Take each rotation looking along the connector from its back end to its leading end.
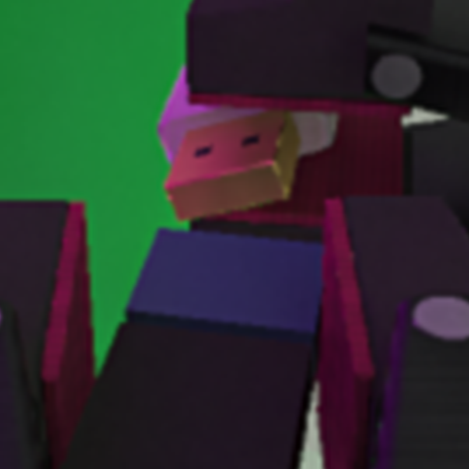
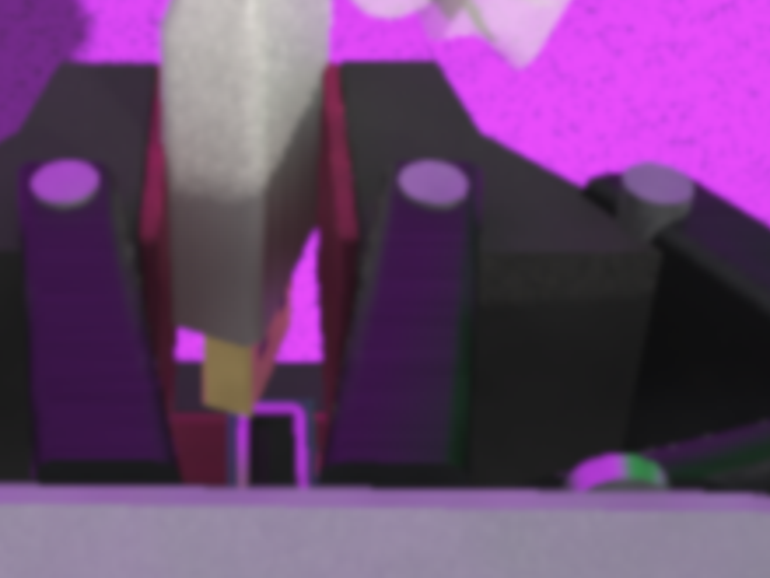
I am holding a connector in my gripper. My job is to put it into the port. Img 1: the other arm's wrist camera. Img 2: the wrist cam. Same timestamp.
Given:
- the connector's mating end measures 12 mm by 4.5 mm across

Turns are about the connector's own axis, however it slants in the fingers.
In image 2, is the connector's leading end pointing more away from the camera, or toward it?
Away

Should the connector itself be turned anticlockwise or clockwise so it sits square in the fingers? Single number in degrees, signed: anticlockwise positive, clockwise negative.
20
